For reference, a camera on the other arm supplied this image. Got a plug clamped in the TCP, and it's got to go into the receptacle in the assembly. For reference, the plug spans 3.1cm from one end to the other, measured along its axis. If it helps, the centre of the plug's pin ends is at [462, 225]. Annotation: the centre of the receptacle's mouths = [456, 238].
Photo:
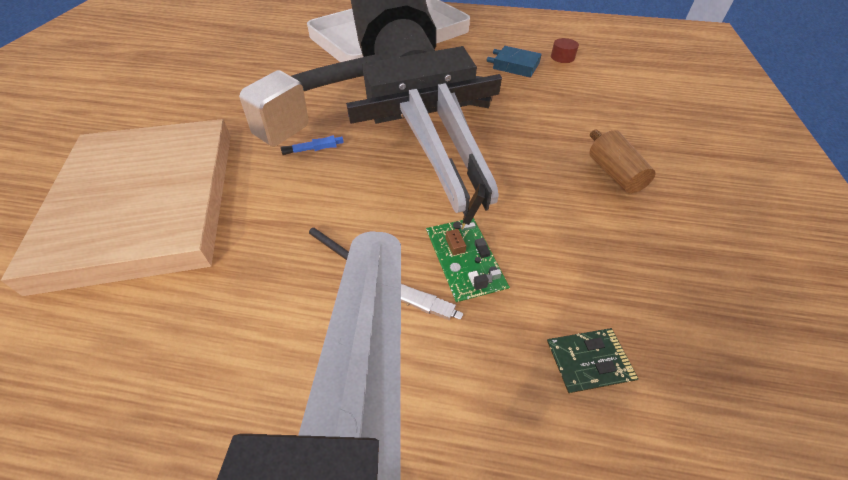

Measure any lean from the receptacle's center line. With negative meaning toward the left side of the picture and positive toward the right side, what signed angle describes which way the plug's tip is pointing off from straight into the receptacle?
-16.7°
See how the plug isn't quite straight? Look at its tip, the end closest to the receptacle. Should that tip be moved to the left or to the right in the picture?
Right
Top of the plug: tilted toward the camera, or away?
Away
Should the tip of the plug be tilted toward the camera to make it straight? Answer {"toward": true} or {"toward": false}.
{"toward": false}
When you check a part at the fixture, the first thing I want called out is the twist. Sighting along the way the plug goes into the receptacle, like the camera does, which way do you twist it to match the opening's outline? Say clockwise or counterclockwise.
counterclockwise
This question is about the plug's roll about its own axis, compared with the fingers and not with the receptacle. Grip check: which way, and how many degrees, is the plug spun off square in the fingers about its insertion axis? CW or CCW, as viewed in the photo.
CW 29.8°
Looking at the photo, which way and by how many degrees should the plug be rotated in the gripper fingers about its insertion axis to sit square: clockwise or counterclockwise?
counterclockwise, 29.8°
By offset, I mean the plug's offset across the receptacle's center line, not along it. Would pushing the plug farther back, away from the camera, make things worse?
No
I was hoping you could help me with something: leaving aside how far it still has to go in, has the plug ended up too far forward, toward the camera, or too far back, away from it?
forward
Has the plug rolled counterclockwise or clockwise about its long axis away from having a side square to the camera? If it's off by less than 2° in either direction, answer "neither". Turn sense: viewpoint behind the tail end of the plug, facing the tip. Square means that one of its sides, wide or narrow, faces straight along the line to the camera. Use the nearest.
Counterclockwise
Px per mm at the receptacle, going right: 1.5
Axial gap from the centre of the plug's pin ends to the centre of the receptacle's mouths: 15.7 mm
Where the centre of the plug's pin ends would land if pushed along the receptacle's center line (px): [460, 240]
